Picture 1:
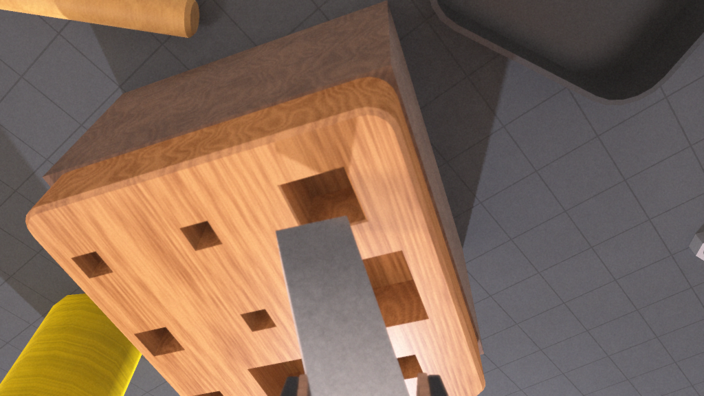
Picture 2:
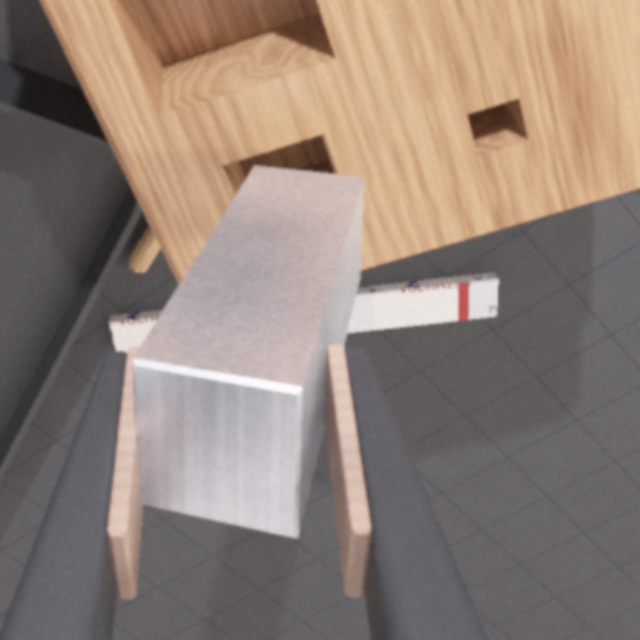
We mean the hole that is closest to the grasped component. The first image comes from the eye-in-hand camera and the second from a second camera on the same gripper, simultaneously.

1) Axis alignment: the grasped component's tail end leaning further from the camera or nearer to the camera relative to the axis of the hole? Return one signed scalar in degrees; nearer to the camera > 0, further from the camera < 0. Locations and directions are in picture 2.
15
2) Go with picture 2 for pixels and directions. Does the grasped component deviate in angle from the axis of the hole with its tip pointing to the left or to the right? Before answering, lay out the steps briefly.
Tip at (307, 221)
50 mm back along its center line: (246, 372)
If it were straight, that would be at (352, 439)
The difference has a component of 90.7 px to the left
At about 7.05 px/mm, that's 90.7 / 7.05 = 12.9 mm
Its tail end leans asin(12.9 / 50) = 15° that way, so its tip points to the right
So: right
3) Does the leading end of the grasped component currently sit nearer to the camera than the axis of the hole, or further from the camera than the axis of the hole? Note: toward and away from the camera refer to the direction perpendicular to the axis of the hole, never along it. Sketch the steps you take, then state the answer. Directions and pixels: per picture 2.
Picture 2: tip at (307, 221), hole at (287, 192)
Picture 1: tip at (313, 243), hole at (323, 203)
Let g be the gap along the axis, d the offset away from picture 2's camera, and s the offset to the right in picture 2
s ≈ 2.8 mm
In picture 2 it looks 6.1 mm out along the axis: 0.59 g + 0.8 d - 0.01 s = 6.1
In picture 1 it looks 12.7 mm out along the axis: 0.6 g - 0.75 d + 0.27 s = 12.7
Solving: g = 15.3 mm, d = -3.7 mm
So: nearer
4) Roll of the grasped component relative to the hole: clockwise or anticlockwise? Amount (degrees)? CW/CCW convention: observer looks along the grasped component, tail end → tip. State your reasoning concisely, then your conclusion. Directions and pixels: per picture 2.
Across its tip, its midline runs from (257, 215) to (359, 227)
Matched to the hole, that would run from (259, 230) to (357, 212)
So it's rolled about 18° clockwise
So: 18° clockwise
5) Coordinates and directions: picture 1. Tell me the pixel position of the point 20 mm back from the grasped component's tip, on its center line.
(328, 299)
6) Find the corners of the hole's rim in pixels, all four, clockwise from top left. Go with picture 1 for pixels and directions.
(279, 185), (343, 167), (366, 220), (305, 235)
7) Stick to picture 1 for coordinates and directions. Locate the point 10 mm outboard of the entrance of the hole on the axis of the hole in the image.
(321, 222)
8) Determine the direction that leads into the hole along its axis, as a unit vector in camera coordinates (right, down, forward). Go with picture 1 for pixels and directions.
[0.04, -0.59, 0.81]
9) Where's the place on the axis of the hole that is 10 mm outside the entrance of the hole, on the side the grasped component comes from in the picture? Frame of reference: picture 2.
(293, 221)
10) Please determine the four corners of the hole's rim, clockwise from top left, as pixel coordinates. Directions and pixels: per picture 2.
(222, 167), (322, 136), (350, 216), (255, 245)
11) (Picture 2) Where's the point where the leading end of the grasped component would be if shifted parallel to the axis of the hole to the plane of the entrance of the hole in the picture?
(298, 176)
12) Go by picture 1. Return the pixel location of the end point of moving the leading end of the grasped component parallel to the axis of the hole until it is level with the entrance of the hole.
(317, 213)
